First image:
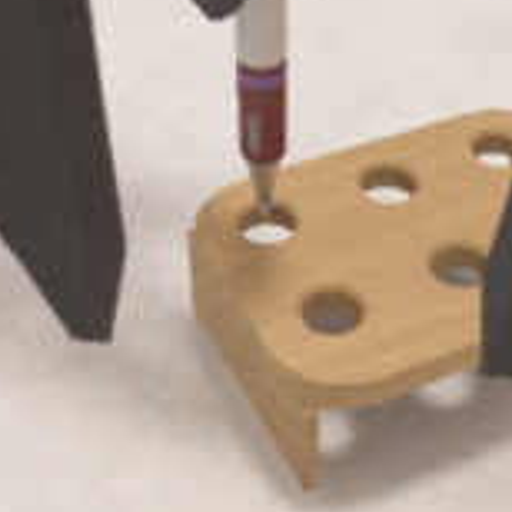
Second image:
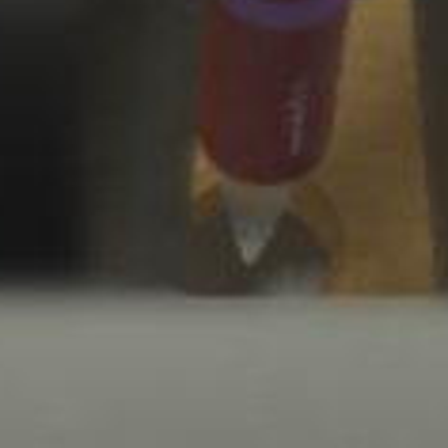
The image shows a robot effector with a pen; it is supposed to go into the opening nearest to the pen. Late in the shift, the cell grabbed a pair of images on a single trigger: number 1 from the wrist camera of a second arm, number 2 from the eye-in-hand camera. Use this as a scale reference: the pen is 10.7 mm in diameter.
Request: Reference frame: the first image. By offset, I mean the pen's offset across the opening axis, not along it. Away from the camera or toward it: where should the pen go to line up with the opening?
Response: Toward it

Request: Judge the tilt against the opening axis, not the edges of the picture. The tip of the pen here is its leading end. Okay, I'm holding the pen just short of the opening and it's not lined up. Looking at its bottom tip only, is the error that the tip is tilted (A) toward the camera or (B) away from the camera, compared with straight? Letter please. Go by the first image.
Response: B

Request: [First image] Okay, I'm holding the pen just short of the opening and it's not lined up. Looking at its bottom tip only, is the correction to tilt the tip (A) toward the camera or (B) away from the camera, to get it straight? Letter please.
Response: A

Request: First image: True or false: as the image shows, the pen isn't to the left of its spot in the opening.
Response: False

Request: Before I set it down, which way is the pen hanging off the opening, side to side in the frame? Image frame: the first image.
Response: Left
